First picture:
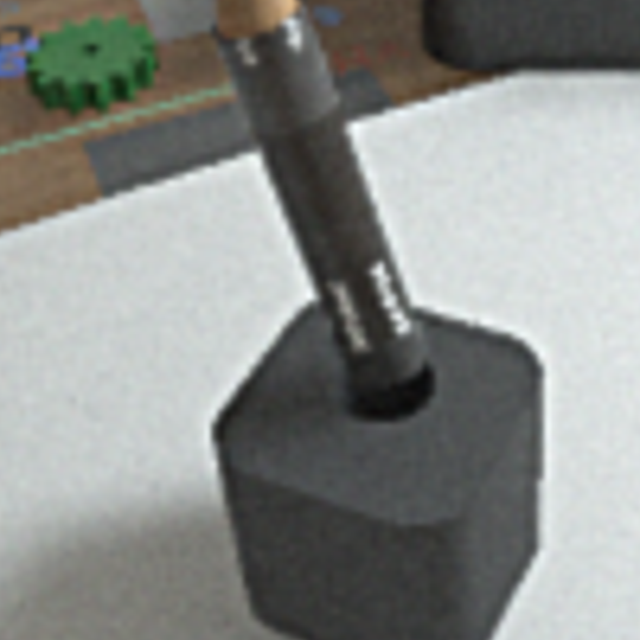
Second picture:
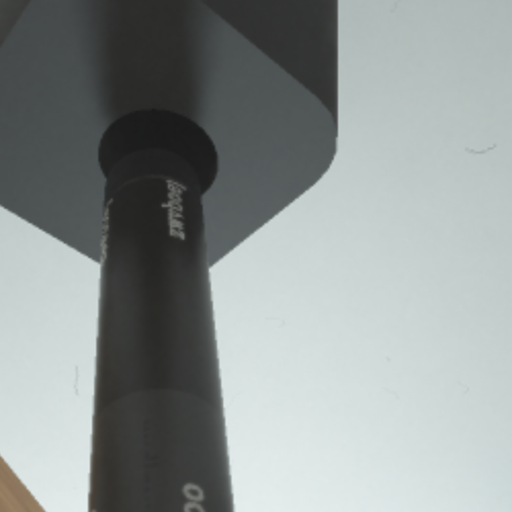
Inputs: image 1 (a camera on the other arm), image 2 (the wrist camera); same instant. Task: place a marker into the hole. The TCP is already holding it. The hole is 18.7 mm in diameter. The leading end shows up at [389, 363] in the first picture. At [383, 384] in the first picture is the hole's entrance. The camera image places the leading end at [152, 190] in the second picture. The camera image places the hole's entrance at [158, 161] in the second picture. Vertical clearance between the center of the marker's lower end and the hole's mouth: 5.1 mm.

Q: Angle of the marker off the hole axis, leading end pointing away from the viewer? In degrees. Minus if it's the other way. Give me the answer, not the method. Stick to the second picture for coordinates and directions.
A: 13.8
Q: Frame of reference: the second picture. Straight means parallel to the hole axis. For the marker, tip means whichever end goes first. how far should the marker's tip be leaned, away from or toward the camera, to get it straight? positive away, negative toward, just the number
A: -13.8°
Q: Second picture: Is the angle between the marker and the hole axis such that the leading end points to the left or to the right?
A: left
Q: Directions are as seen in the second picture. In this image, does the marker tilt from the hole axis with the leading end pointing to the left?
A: yes
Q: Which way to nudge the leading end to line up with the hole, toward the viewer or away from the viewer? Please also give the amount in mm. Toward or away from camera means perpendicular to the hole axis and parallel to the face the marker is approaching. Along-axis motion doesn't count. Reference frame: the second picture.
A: toward, 1.3 mm
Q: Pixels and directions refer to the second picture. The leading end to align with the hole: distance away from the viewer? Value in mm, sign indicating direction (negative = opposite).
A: -1.3
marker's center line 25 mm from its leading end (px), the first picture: [344, 249]
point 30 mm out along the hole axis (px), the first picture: [372, 253]
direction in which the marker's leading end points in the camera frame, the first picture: [0.17, 0.76, 0.62]
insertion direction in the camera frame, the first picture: [-0.08, 0.74, 0.67]
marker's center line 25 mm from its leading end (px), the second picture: [155, 288]
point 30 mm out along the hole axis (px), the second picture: [133, 311]
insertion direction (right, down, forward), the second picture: [0.11, -0.86, 0.50]
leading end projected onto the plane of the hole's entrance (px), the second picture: [156, 168]
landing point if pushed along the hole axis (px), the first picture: [390, 384]
